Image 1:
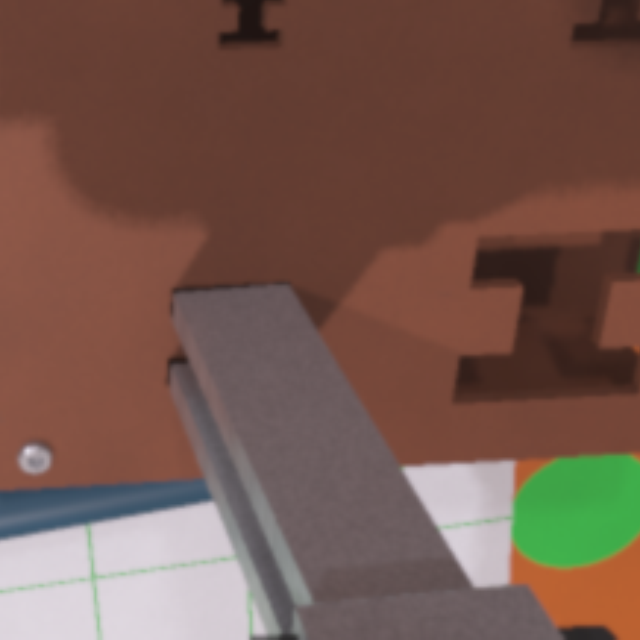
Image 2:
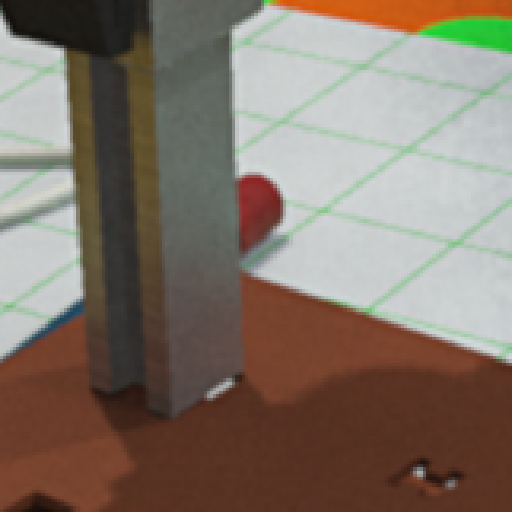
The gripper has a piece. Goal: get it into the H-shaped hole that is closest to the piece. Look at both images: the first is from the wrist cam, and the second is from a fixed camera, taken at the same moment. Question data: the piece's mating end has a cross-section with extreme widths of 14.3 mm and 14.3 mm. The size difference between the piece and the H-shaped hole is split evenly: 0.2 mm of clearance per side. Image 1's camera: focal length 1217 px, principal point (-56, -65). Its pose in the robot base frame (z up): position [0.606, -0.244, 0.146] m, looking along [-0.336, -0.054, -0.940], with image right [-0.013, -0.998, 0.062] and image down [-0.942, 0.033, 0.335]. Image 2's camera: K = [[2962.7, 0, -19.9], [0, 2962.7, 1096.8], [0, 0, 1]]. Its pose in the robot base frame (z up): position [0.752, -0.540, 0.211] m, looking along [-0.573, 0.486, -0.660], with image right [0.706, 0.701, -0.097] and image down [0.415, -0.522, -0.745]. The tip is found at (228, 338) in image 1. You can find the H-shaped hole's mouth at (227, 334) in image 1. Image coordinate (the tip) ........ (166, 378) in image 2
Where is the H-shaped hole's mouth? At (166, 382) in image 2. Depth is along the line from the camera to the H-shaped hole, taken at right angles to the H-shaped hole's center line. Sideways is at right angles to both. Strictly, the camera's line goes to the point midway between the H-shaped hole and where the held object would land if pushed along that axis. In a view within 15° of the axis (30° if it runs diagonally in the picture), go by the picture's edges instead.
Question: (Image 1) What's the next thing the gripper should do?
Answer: It's lined up and straight, so guide it straight in.
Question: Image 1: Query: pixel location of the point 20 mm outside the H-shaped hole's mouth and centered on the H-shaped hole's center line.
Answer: (279, 454)
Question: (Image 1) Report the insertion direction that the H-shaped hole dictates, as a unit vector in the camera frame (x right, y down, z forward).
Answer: [-0.06, -0.33, 0.94]
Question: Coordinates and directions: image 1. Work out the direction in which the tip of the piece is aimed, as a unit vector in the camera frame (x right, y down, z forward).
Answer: [-0.09, -0.30, 0.95]
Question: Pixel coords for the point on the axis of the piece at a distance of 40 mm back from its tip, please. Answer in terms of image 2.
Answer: (150, 85)
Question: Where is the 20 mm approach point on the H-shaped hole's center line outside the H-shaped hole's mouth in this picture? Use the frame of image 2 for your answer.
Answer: (157, 238)
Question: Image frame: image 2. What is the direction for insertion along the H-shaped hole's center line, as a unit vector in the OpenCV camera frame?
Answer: [0.10, 0.75, 0.66]
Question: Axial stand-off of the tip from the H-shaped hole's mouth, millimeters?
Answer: 0.5 mm
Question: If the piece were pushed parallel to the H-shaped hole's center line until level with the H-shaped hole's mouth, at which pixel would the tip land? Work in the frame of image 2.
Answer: (166, 381)
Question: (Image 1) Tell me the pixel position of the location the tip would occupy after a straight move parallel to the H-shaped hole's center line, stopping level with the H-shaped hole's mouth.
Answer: (227, 335)
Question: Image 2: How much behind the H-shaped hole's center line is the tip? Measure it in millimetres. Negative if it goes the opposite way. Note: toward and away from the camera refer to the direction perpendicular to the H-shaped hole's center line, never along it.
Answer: 0.1
